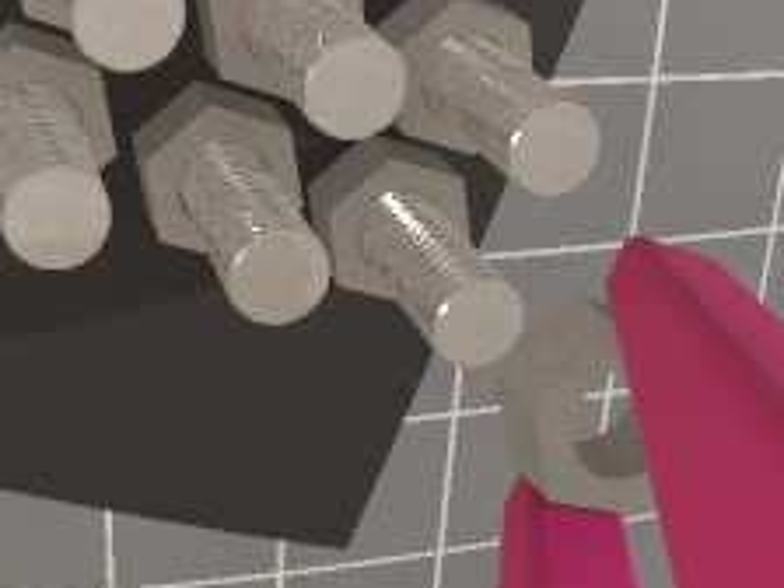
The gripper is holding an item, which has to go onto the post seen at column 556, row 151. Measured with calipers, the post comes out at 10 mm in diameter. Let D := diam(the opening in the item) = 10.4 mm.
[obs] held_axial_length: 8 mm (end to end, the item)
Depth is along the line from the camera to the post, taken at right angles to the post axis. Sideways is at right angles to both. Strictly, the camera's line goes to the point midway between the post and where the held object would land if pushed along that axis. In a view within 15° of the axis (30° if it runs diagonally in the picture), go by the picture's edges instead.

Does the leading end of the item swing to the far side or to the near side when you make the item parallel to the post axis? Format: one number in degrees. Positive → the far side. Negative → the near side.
-7
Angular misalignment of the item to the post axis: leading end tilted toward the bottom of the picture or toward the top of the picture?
Down
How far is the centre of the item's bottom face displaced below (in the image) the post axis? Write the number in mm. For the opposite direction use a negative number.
14.0
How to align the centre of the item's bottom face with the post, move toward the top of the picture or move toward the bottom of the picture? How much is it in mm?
Up, 14.0 mm
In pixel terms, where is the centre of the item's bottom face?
[583, 388]
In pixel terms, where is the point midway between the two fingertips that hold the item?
[611, 390]
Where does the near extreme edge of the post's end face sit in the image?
[526, 121]
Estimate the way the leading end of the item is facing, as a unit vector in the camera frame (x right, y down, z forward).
[-0.37, -0.09, 0.92]
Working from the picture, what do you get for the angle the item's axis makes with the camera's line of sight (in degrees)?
34°
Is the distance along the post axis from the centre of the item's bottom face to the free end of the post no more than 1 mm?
No
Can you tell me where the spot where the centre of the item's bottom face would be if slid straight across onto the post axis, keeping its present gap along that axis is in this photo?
[642, 221]
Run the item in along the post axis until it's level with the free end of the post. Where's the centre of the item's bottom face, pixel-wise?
[506, 303]
